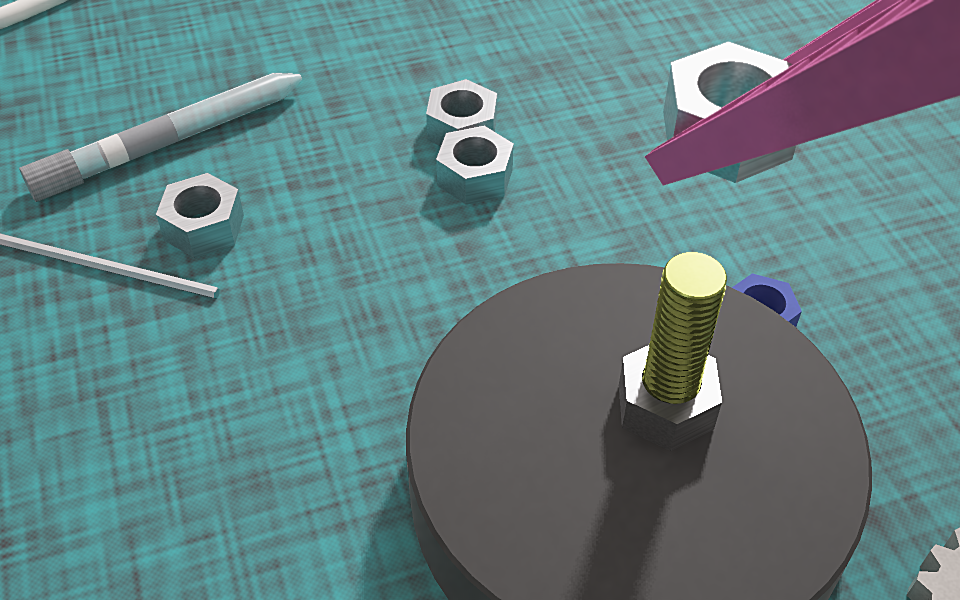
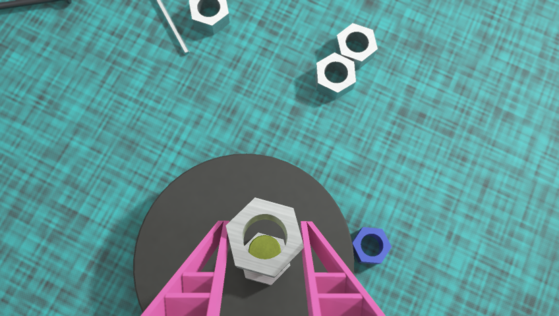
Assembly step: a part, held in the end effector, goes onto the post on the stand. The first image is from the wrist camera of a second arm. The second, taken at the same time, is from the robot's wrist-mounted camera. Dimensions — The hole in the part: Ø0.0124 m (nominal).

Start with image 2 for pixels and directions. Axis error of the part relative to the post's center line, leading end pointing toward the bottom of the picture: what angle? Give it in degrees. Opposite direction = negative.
0.0
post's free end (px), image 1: (695, 274)
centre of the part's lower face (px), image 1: (726, 136)
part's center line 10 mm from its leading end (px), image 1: (737, 86)
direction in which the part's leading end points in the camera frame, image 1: [0.00, 0.65, 0.76]
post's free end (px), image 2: (264, 251)
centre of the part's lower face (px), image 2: (264, 240)
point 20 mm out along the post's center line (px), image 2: (264, 245)
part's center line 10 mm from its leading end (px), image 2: (264, 236)
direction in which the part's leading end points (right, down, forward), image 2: [-0.03, 0.27, 0.96]
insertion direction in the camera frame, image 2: [-0.03, 0.27, 0.96]
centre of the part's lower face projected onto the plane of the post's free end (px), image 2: (264, 250)
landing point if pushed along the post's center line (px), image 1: (695, 273)
